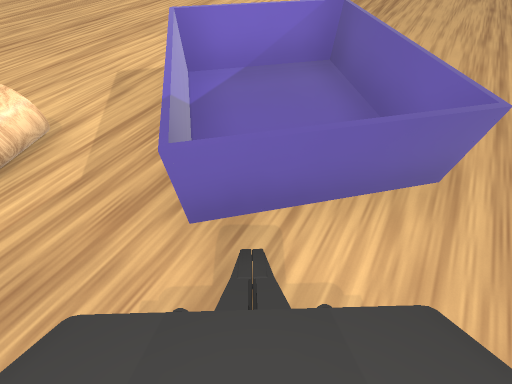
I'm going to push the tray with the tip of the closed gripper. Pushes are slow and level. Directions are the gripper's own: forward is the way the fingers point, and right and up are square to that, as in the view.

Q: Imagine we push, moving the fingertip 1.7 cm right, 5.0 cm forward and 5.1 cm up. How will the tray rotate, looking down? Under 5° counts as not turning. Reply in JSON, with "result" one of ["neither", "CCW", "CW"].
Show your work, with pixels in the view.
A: The push goes from [252, 265] to [274, 164].
In the view, it goes mostly up.
The center of mass is at [285, 95]. Projected to the push's height, it's at [284, 109].
The push's line passes through the center of mass.
Pushing up, through the center of mass, slides it with almost no turn.
Answer: {"result": "neither"}
